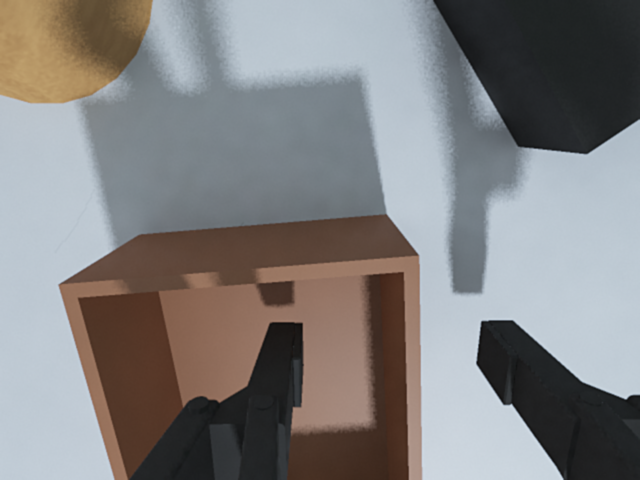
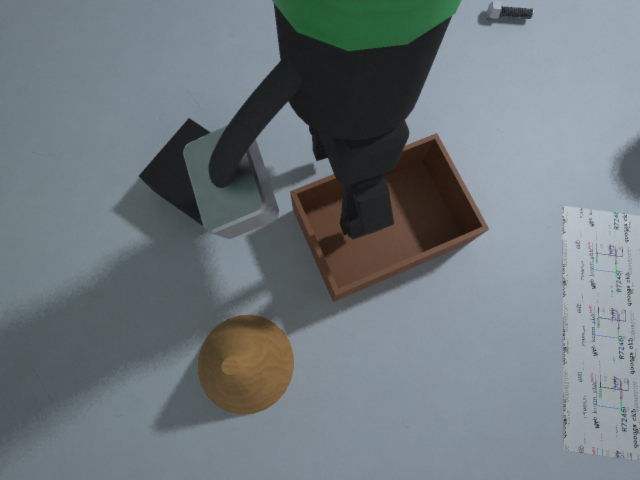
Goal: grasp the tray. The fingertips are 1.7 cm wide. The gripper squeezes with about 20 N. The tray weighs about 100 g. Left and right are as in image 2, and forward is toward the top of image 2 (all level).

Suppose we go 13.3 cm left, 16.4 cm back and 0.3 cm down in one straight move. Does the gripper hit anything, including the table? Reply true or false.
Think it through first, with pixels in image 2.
Path of the gripper's tip: [336, 188] to [171, 383]
Height above the table: 1.9 cm to 1.7 cm
After 2.8 cm, a finger hits the tray at [324, 258].
Answer: true
